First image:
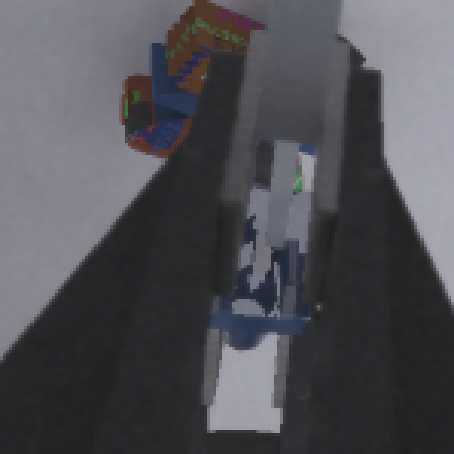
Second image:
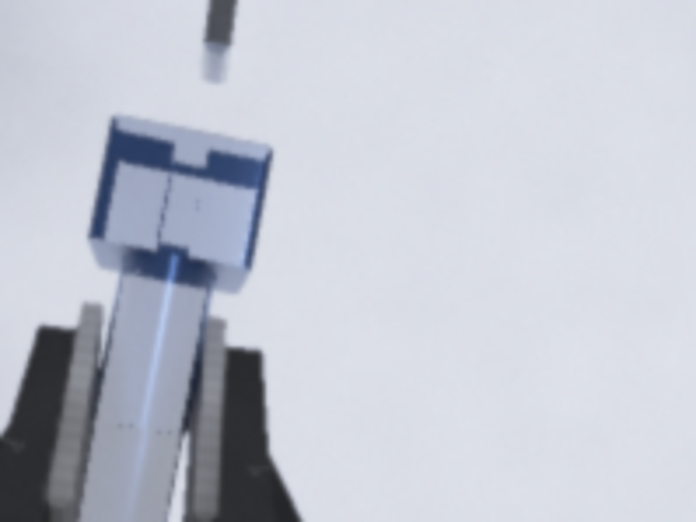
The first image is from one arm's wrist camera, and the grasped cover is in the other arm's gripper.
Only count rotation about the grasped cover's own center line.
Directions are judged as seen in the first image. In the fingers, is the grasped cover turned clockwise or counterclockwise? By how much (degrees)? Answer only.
1 degree clockwise

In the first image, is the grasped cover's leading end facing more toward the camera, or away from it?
toward
